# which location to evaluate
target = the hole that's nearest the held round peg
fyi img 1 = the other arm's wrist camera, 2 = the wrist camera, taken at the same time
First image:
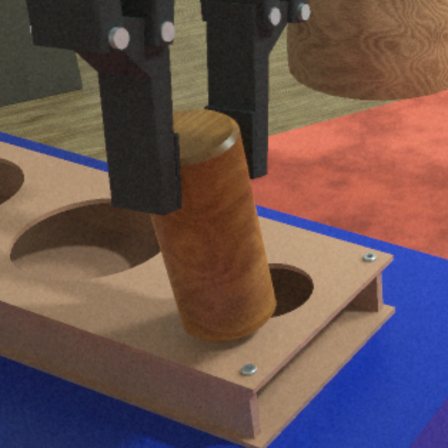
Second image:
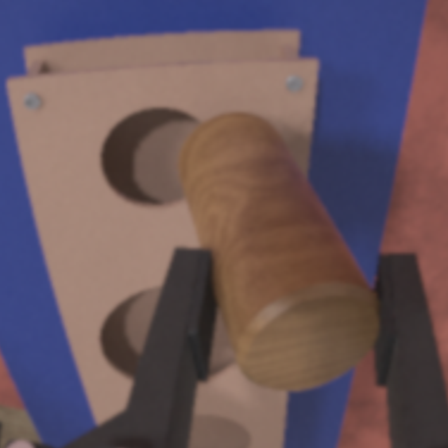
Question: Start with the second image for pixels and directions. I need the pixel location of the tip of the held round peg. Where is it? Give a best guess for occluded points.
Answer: (230, 157)

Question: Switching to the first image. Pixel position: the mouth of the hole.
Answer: (264, 290)

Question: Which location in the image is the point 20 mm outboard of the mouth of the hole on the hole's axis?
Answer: (258, 235)

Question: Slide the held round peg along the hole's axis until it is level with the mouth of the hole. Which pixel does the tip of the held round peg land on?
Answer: (231, 322)

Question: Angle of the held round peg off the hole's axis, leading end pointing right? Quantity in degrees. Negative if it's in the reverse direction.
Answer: 4

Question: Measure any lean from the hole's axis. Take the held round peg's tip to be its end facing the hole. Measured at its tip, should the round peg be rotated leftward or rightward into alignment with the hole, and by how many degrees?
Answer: Leftward, 4°

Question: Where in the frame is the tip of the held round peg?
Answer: (229, 313)

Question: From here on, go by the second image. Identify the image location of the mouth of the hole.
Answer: (158, 160)

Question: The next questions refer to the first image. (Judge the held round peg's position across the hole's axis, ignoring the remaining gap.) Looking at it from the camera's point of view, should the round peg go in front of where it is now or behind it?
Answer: behind

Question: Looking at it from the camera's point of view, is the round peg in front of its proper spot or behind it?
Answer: front

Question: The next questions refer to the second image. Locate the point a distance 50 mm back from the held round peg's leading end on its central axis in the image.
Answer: (292, 297)

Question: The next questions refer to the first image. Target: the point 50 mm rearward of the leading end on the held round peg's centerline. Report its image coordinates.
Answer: (194, 172)

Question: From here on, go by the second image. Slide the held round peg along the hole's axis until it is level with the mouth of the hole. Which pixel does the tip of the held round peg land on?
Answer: (228, 150)

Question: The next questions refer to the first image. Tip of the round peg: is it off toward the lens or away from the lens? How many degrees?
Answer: Away from the lens, 5°

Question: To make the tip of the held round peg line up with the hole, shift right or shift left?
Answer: Right

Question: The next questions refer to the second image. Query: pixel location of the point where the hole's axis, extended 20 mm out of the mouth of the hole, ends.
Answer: (160, 206)

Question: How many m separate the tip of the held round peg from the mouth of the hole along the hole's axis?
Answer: 0.004 m
